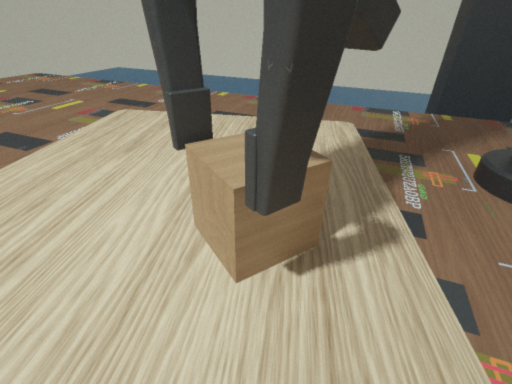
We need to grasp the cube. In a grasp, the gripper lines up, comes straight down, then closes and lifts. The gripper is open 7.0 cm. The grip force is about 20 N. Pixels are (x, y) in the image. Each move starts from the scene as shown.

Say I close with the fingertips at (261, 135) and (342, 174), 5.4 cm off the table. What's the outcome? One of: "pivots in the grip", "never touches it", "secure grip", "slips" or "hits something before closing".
secure grip

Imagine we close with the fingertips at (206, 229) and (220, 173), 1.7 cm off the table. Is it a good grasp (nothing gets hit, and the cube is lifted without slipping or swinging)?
No.

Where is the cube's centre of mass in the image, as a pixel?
(254, 197)

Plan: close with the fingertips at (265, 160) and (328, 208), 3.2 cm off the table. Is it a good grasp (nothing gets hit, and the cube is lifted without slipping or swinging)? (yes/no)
yes

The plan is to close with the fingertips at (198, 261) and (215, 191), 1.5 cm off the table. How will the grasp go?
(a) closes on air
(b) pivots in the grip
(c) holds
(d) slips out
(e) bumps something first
d

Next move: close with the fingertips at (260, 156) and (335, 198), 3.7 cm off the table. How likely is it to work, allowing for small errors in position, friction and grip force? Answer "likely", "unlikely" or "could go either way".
likely

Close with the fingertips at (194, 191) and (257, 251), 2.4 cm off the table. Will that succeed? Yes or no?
Yes

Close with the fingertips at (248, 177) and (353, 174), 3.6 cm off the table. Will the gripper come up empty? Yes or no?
Yes

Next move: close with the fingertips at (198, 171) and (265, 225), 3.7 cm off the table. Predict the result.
It's held firmly, and lifts cleanly.

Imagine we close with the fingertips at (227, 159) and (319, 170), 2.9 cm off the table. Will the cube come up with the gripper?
No

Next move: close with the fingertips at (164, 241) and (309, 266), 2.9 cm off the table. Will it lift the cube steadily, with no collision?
No.

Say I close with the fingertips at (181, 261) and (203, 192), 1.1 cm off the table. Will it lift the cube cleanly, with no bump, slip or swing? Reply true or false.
false
